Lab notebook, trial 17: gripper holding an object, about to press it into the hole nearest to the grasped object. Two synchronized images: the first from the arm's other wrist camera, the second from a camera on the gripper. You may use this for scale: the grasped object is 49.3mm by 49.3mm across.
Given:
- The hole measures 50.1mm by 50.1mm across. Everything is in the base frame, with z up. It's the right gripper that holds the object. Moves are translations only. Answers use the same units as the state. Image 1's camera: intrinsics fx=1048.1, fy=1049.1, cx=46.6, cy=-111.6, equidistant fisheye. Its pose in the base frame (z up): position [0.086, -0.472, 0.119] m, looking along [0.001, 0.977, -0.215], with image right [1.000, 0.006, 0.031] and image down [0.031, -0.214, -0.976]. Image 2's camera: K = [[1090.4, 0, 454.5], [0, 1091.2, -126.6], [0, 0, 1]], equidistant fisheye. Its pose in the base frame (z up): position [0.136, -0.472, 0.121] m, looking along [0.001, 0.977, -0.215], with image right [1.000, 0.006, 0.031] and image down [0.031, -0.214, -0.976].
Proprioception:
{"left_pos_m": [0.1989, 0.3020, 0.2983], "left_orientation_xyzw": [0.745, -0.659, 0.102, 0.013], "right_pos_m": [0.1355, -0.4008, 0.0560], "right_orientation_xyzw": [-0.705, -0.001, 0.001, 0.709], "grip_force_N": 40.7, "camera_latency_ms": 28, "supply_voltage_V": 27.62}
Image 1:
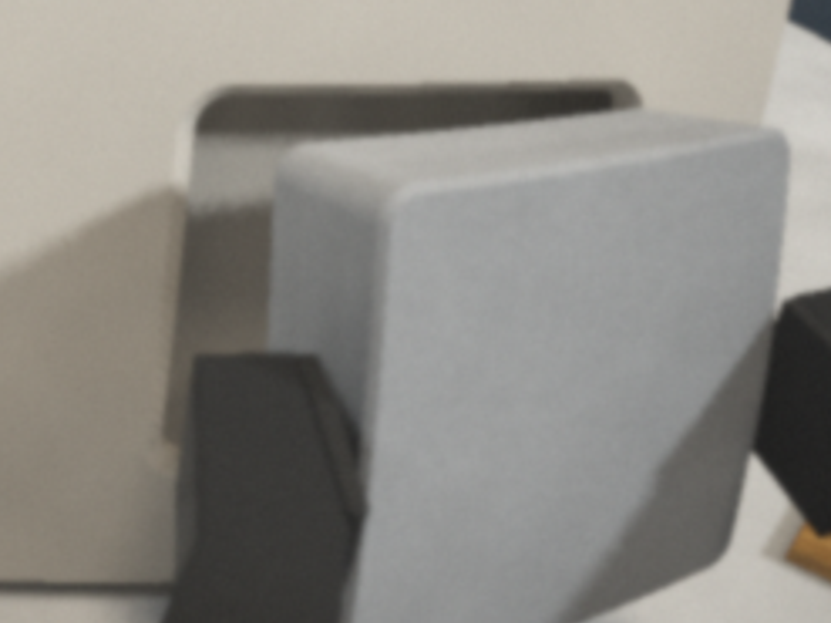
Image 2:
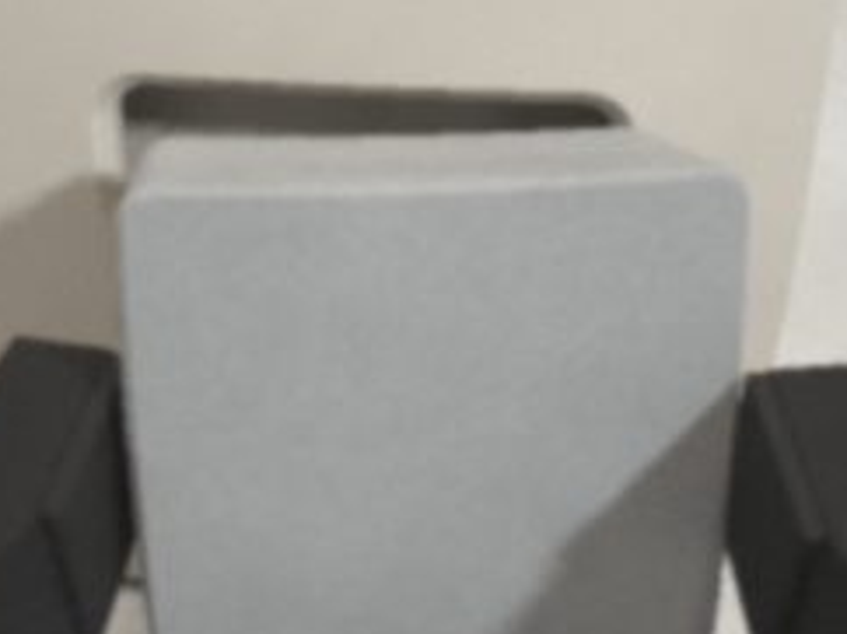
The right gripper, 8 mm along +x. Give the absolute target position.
[0.1435, -0.4008, 0.0560]
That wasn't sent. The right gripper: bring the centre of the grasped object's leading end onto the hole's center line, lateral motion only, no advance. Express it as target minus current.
[-0.0055, 0.0000, -0.0004]
